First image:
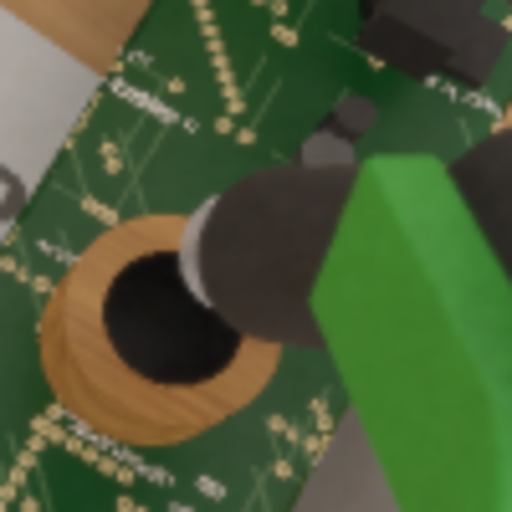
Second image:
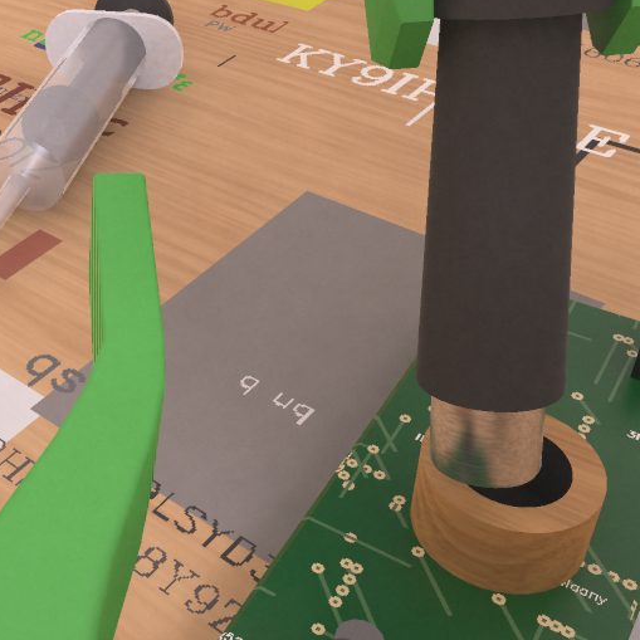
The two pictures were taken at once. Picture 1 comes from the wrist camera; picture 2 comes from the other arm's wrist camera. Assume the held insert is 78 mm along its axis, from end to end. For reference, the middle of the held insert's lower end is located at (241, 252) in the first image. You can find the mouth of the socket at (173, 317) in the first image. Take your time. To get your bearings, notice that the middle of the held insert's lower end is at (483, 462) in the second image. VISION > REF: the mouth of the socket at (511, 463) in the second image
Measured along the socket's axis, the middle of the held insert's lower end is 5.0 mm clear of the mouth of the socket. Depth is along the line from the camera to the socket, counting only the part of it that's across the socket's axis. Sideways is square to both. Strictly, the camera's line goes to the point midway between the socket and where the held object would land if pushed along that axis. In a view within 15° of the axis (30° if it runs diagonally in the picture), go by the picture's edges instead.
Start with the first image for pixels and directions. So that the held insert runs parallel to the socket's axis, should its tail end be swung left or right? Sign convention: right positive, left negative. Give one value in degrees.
-1
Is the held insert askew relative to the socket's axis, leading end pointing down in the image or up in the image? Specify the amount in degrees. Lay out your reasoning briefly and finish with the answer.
Leading end at (241, 252)
10 mm back along its center line: (289, 255)
If it were straight, that would be at (285, 214)
The difference has a component of 39.2 px down in the image
At about 12.49 px/mm, that's 39.2 / 12.49 = 3.1 mm
Its tail end leans asin(3.1 / 10) = 18° that way, so its leading end points up in the image
=> up, 18 degrees
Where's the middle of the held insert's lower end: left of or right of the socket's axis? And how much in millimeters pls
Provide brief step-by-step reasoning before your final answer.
Leading end at (241, 252), socket at (173, 317)
Gap along the axis ≈ 5.0 mm
Pushed straight in, it lands at (222, 269)
Its miss has a component of 53.5 px right
Scale that way ≈ 11.67 px/mm
Offset = 53.5 / 11.67 = 4.6 mm
=> right, 4.6 mm
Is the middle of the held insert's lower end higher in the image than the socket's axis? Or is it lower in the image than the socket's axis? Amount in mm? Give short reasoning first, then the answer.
Leading end at (241, 252), socket at (173, 317)
Gap along the axis ≈ 5.0 mm
Pushed straight in, it lands at (222, 269)
Its miss has a component of 48.0 px up in the image
Scale that way ≈ 11.24 px/mm
Offset = 48.0 / 11.24 = 4.3 mm
=> higher, 4.3 mm
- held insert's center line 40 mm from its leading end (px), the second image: (506, 74)
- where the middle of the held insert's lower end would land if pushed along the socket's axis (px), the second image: (476, 494)
